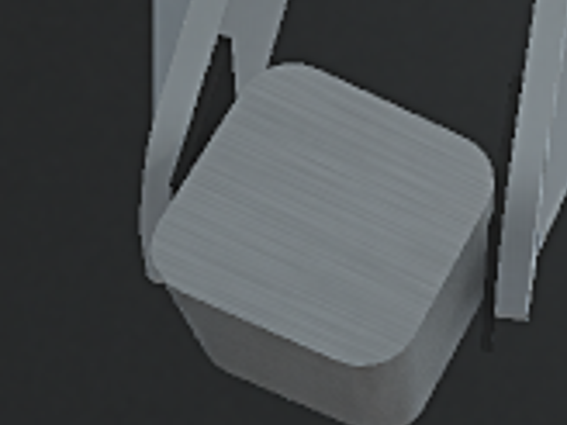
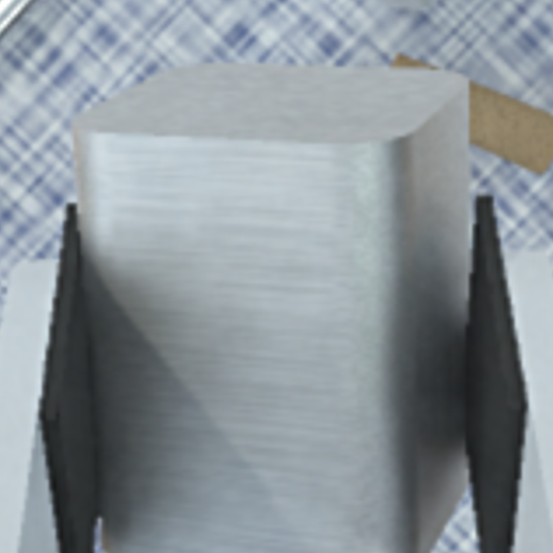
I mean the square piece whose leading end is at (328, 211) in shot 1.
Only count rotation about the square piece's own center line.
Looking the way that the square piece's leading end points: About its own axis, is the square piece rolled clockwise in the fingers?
no
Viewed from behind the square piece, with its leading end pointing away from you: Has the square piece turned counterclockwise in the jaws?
yes
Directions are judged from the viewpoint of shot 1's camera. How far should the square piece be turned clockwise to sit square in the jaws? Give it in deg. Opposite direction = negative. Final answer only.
-19
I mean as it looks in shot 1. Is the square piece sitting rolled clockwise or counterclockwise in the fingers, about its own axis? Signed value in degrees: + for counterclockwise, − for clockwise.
-19
